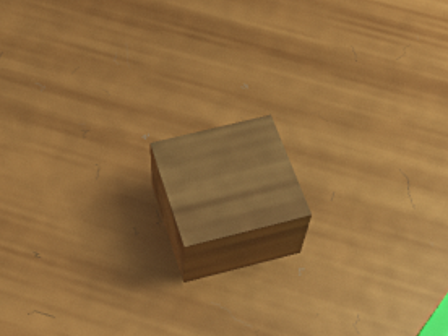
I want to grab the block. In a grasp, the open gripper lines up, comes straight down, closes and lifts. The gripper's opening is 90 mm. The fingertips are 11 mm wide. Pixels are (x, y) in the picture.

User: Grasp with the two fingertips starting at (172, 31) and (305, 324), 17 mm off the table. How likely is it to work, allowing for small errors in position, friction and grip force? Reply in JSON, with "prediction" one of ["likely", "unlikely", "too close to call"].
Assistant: {"prediction": "too close to call"}
